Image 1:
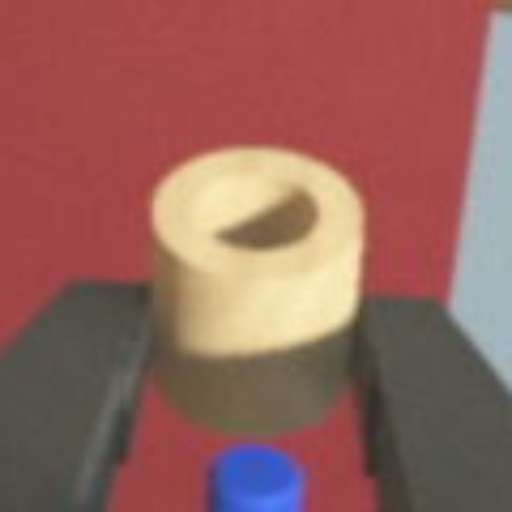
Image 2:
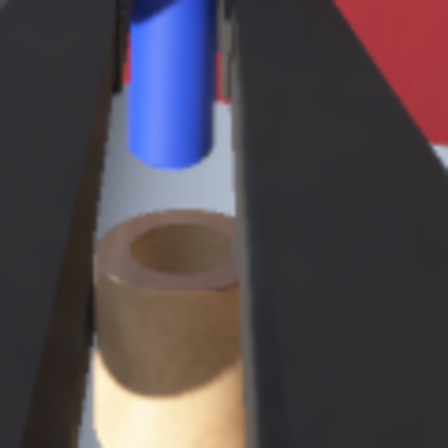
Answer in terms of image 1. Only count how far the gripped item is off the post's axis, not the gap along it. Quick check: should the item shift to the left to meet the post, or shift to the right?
It should shift to the right.
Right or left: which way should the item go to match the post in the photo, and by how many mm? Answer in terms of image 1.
Right, 1.6 mm
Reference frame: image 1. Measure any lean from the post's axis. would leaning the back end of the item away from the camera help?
yes
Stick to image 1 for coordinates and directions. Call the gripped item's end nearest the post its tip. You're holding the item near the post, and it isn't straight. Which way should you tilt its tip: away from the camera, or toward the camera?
toward
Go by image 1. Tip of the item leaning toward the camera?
No
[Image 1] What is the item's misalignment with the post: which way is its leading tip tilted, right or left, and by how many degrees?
Right, 2.6 degrees
